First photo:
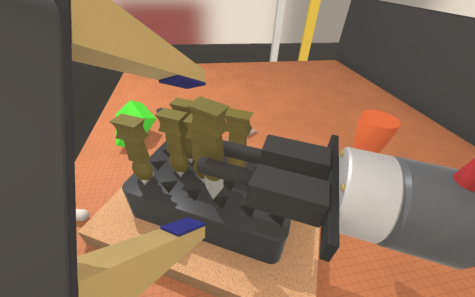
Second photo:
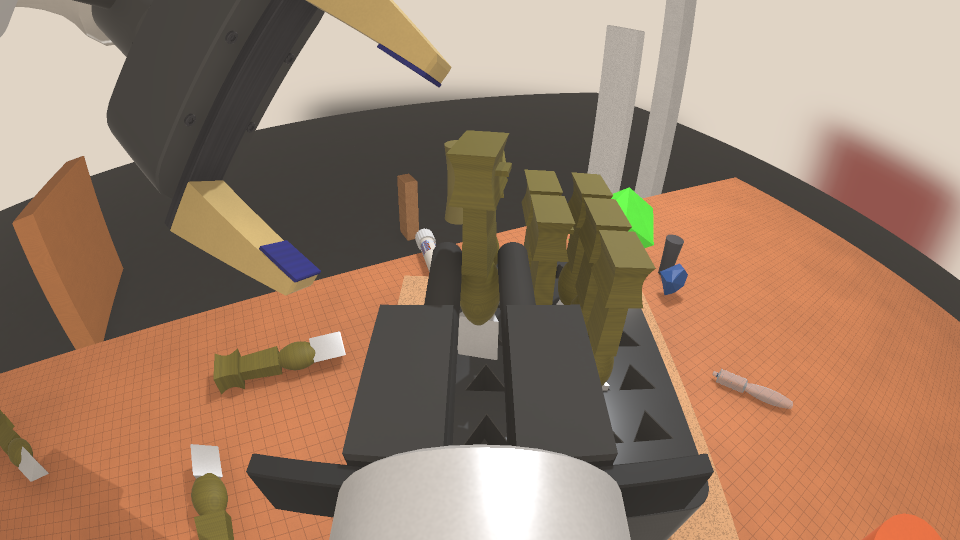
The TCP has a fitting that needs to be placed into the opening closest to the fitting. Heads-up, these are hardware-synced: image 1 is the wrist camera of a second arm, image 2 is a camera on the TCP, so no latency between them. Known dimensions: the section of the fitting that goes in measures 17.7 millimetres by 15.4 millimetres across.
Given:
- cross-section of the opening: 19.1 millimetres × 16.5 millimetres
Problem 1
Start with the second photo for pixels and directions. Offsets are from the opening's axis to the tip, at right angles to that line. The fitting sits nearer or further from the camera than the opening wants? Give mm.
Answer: Further, 5.2 mm.
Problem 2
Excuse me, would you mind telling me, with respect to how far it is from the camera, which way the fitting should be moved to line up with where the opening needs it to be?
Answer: Nearer the camera
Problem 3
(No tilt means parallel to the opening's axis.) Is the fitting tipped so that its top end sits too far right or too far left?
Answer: left
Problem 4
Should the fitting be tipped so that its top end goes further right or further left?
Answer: right
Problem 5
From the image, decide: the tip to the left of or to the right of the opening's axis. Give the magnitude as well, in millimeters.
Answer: Left, 3.8 mm
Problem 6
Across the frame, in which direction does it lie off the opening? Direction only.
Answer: left
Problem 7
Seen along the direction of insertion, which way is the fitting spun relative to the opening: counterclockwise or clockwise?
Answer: It's spun clockwise.
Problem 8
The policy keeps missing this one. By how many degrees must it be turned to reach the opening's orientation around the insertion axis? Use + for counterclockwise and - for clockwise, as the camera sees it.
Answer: 12°
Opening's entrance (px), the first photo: [220, 200]
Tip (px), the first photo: [214, 191]
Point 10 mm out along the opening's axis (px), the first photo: [220, 194]
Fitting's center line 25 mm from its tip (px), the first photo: [212, 173]
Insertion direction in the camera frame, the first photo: [-0.04, 0.78, 0.63]
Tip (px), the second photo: [479, 349]
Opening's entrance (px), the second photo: [486, 381]
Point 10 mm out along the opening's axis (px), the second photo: [487, 367]
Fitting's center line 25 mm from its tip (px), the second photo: [479, 306]
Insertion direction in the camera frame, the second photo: [-0.04, 0.82, 0.57]
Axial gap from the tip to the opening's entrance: 15.7 mm
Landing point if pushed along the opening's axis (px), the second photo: [478, 372]
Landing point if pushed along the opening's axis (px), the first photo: [214, 201]
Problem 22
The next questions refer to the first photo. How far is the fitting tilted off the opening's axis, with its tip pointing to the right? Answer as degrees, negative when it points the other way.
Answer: 1
